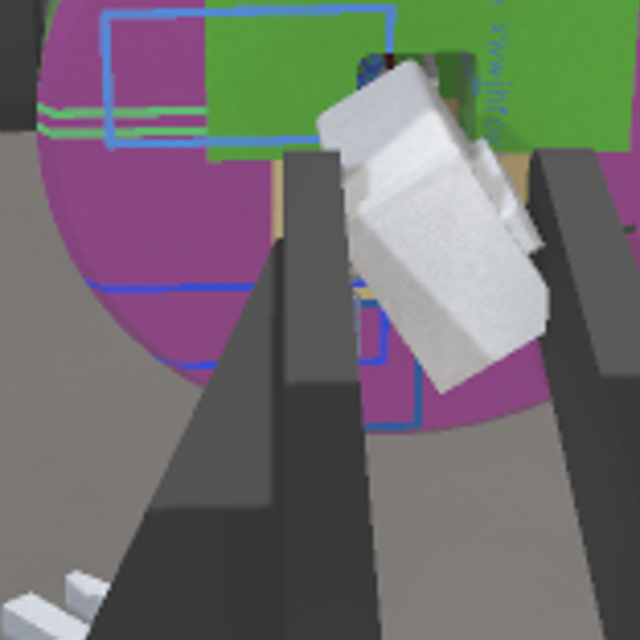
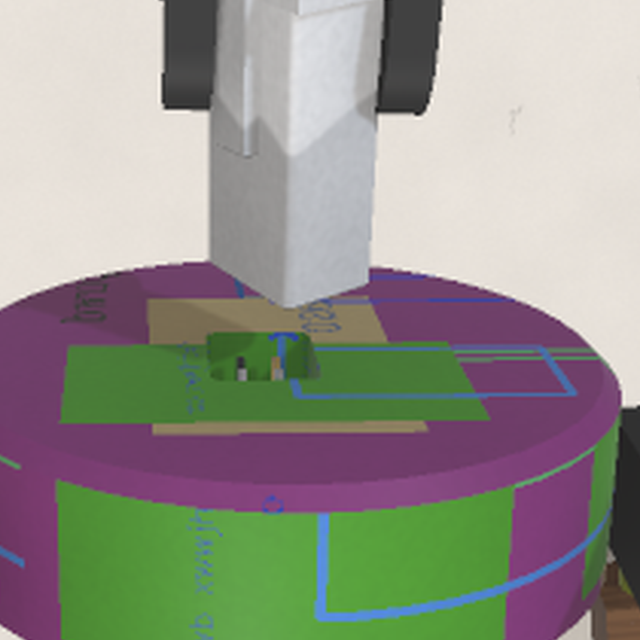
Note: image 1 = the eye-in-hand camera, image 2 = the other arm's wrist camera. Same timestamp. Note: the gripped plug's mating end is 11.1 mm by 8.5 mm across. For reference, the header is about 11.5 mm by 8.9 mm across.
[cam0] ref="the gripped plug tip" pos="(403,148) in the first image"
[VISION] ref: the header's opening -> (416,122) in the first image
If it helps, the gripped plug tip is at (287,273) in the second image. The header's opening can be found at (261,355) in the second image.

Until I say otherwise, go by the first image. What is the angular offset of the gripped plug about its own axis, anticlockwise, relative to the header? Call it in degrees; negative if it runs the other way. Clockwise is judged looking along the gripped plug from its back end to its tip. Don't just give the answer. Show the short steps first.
Across its tip, its midline runs from (352,179) to (453,117)
Matched to the header, that would run from (343,149) to (462,146)
So it's rolled about 32° anticlockwise
So: 32
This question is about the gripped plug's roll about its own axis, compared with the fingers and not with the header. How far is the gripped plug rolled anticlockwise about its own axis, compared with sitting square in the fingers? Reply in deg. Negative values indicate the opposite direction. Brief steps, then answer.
Across its tip, its midline runs from (352,179) to (453,117)
Square in the fingers, that would run from (343,149) to (462,147)
So it's rolled about 32° anticlockwise
So: 32
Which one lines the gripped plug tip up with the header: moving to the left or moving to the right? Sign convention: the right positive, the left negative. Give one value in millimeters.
1.4
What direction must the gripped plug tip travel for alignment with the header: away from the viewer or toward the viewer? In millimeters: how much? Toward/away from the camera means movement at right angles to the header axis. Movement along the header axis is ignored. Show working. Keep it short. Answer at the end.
The first image: tip at (403,148), header at (416,122)
The second image: tip at (287,273), header at (261,355)
Let g be the gap along the axis, d the offset away from the first image's camera, and s the offset to the right in the first image
s ≈ -1.4 mm
In the first image it looks 1.6 mm out along the axis: 0.45 g + 0.9 d + 0.01 s = 1.6
In the second image it looks 6.6 mm out along the axis: 0.94 g + 0.33 d - 0.11 s = 6.6
Solving: g = 7.6 mm, d = -2.0 mm
So: away, 2.0 mm
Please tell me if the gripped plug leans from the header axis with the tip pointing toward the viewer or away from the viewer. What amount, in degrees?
away, 9 deg
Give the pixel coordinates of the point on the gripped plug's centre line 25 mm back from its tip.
(448,271)
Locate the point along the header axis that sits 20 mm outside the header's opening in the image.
(448,252)
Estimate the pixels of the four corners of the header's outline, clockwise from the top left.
(357,54), (478,51), (473,188), (356,191)
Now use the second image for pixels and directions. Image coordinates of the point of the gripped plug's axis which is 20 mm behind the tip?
(294,32)
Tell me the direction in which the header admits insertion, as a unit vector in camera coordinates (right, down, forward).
[0.03, 0.95, 0.32]
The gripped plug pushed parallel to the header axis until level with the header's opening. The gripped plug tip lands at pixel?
(285,361)
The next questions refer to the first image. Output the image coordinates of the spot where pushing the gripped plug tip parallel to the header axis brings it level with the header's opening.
(392,103)
